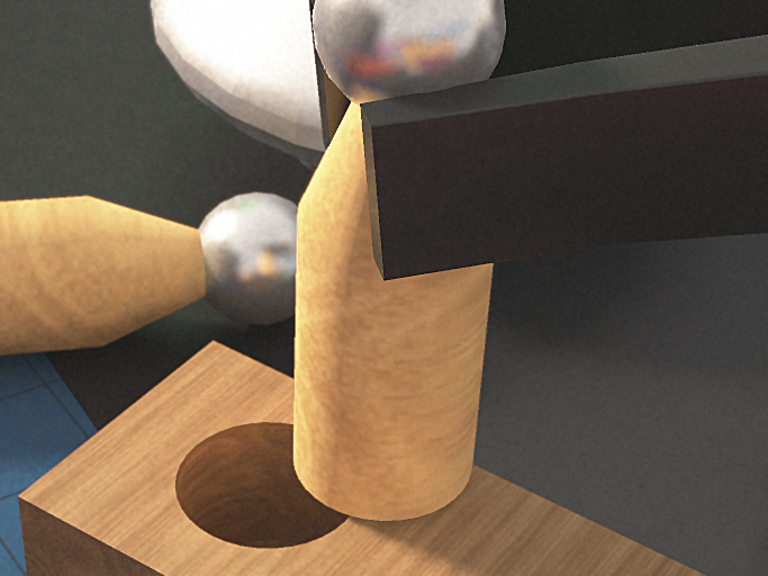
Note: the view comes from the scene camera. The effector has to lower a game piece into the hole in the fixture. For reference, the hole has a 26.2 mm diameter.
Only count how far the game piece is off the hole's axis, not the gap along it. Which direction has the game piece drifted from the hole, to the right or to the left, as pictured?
It has drifted to the right.
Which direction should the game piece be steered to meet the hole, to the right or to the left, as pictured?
It should be steered to the left.
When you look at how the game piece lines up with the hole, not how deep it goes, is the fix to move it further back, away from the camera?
No
